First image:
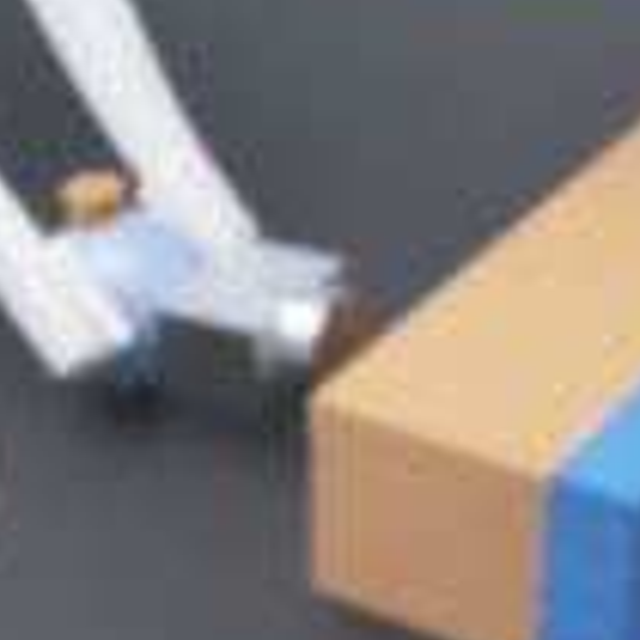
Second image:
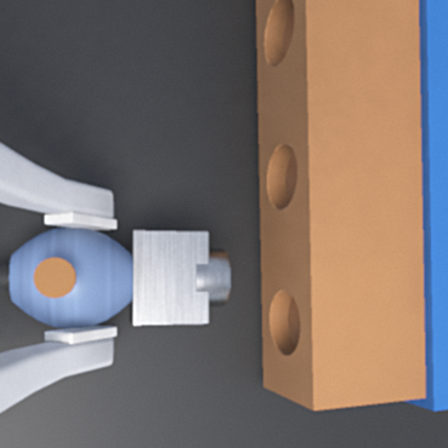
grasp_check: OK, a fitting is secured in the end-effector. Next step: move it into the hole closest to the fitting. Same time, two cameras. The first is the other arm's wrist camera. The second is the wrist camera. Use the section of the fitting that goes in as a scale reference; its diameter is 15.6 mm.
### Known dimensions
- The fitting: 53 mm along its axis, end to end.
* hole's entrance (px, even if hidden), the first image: (397, 424)
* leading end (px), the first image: (339, 346)
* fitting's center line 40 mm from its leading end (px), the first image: (123, 297)
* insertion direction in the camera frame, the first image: [0.83, 0.37, -0.41]
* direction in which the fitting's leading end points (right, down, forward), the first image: [0.82, 0.30, -0.49]
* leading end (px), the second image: (223, 277)
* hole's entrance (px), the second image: (284, 322)
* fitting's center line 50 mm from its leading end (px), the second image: (26, 277)
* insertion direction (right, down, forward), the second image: [0.95, -0.02, 0.31]
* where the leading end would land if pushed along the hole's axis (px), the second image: (283, 276)
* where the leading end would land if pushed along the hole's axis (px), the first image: (446, 381)

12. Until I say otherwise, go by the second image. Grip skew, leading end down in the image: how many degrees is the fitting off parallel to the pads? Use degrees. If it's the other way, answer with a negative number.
0

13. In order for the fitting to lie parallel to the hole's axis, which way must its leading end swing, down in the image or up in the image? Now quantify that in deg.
up, 1°

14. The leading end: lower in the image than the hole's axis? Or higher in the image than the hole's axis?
higher

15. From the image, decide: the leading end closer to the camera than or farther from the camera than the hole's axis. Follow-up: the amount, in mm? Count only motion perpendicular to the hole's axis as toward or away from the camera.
closer, 0.8 mm

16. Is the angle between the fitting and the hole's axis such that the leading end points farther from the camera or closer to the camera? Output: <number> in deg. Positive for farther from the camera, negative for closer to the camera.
-6

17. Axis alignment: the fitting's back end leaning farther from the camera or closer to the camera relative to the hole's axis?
farther
